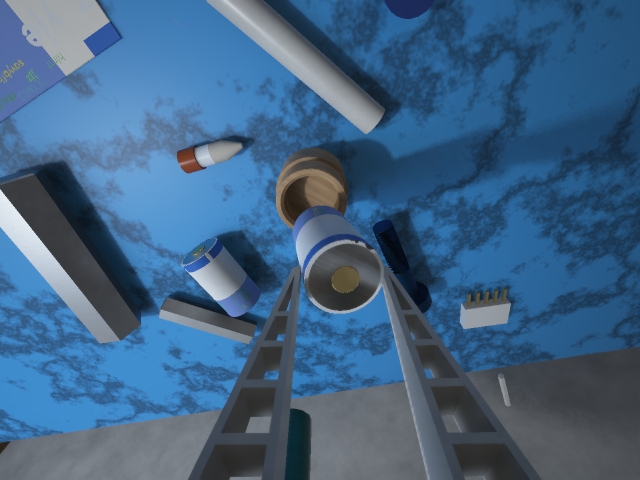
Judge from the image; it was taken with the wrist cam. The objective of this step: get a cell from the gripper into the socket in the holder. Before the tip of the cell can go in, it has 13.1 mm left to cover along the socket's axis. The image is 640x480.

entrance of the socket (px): (311, 203)
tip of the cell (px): (320, 232)
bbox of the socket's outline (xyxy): [283, 177, 339, 228]
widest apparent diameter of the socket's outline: 56 px
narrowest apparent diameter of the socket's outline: 51 px
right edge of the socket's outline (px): (339, 204)
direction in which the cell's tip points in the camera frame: [-0.16, -0.33, 0.93]
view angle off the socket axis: 24.0°
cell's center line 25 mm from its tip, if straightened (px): (320, 255)
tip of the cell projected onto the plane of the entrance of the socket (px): (320, 222)
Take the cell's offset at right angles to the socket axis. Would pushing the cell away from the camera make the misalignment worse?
Yes
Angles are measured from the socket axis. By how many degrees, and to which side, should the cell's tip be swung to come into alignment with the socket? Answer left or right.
8.6 degrees, right
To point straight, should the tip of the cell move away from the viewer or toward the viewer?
toward
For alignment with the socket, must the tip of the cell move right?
no
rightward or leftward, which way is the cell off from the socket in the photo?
rightward
